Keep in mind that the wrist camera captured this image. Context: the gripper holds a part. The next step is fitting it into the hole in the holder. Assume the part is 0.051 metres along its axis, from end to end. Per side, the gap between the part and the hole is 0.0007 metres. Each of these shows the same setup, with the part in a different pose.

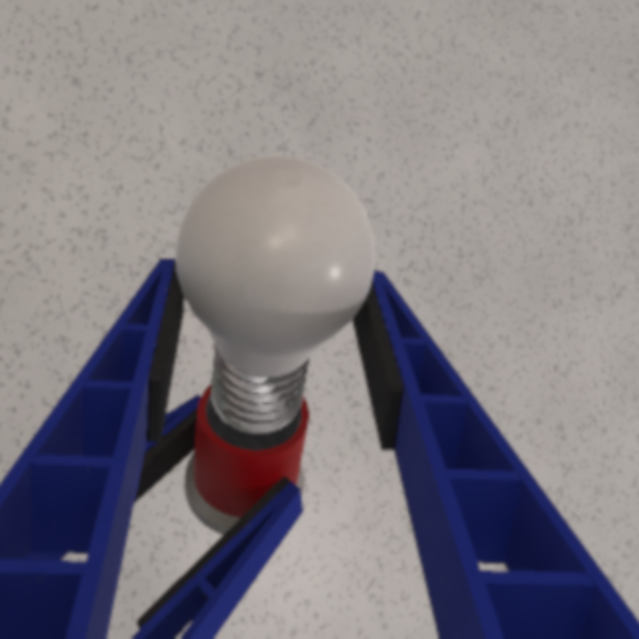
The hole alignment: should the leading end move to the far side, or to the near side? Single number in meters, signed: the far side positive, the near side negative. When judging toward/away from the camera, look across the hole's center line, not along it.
0.0047
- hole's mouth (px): (254, 410)
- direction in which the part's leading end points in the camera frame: [-0.13, 0.78, 0.62]

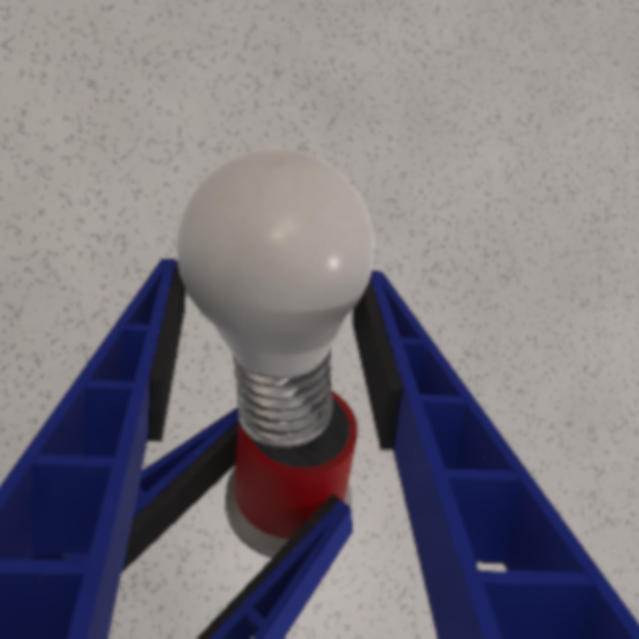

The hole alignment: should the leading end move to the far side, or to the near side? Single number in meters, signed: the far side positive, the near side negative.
0.0003
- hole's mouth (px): (299, 424)
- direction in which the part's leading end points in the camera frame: [0.02, 0.87, 0.50]

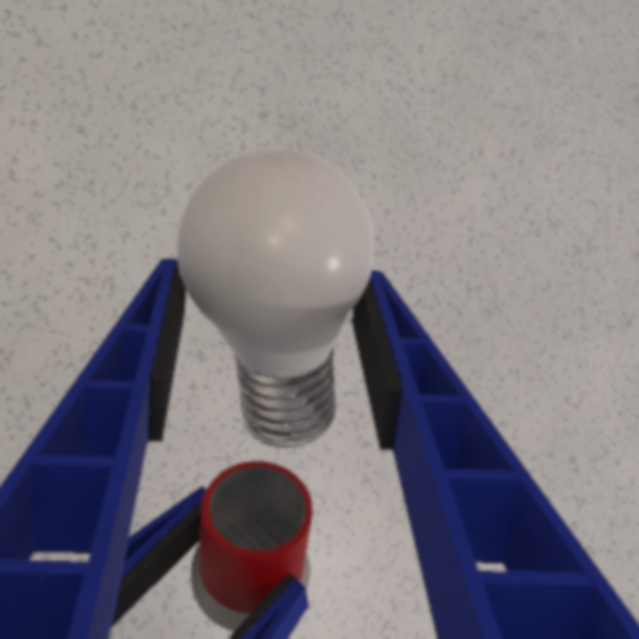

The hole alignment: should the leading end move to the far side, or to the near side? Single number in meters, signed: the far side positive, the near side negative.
-0.0006
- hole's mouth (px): (257, 506)
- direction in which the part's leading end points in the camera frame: [0.04, 0.87, 0.49]

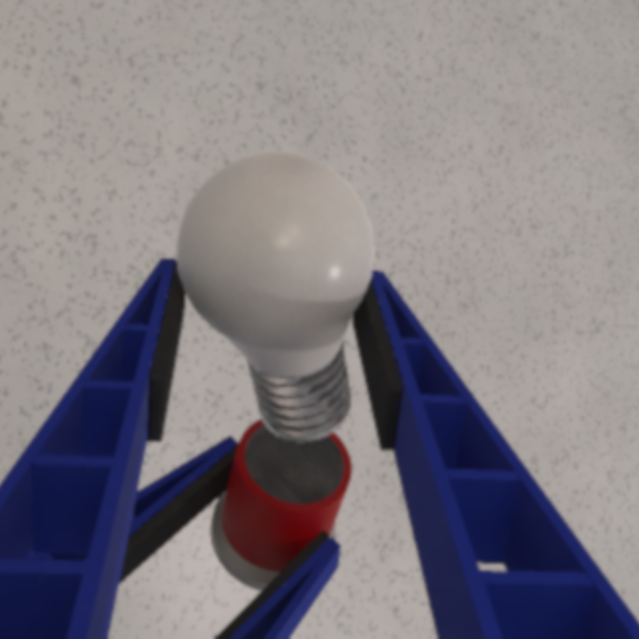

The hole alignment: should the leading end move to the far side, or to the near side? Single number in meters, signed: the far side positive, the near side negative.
-0.0031
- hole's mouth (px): (294, 459)
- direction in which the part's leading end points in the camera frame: [0.12, 0.83, 0.54]

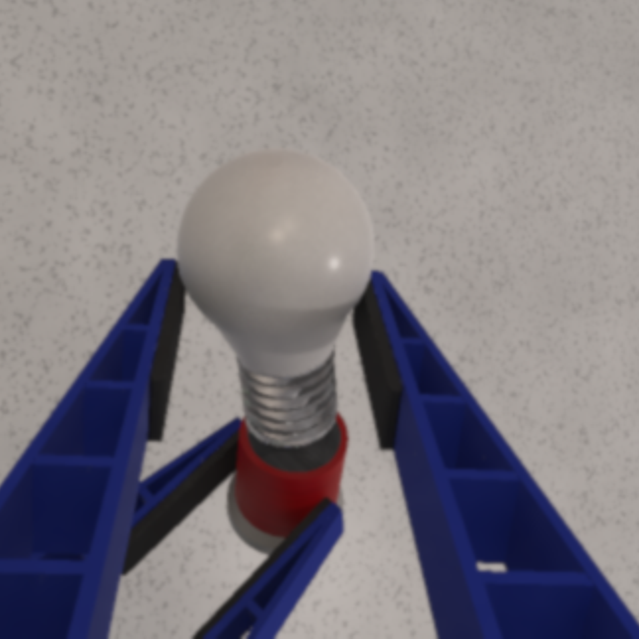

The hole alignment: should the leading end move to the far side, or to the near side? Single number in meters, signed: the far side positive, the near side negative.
0.0088
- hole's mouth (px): (294, 432)
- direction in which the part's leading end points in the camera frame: [0.05, 0.87, 0.50]

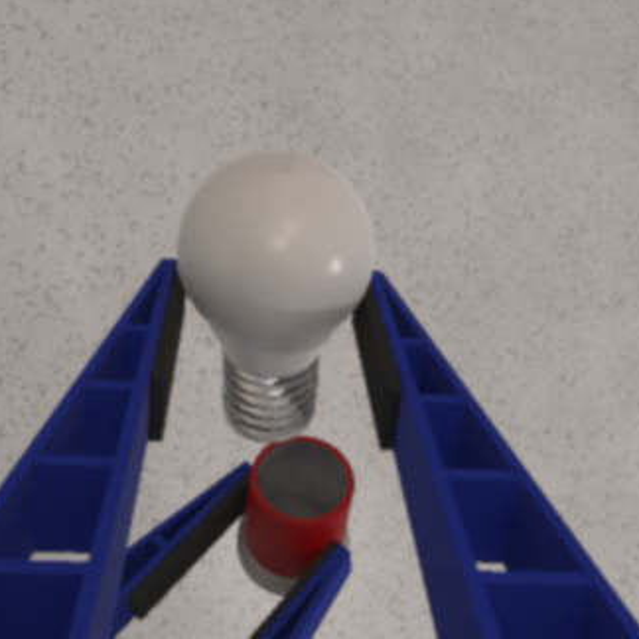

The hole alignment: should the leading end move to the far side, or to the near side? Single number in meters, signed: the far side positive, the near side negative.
0.0072
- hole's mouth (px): (302, 478)
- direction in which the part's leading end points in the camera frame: [-0.07, 0.84, 0.54]

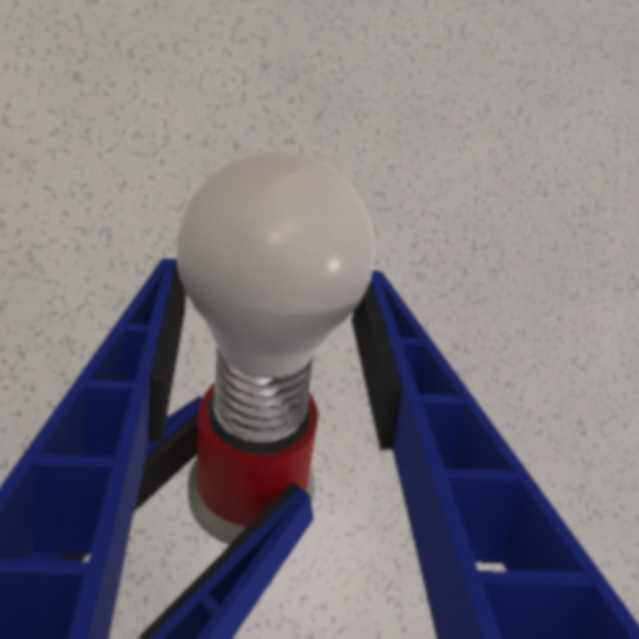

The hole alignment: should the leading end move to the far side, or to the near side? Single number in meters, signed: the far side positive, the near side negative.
0.0000
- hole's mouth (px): (259, 412)
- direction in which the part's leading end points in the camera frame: [-0.11, 0.84, 0.54]

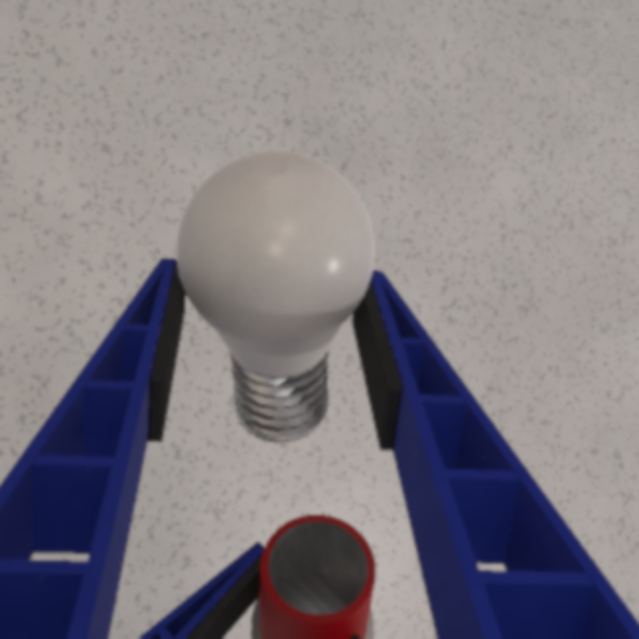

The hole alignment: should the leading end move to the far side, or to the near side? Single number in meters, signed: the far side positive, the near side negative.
-0.0119
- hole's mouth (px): (318, 565)
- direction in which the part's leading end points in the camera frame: [0.00, 0.84, 0.55]
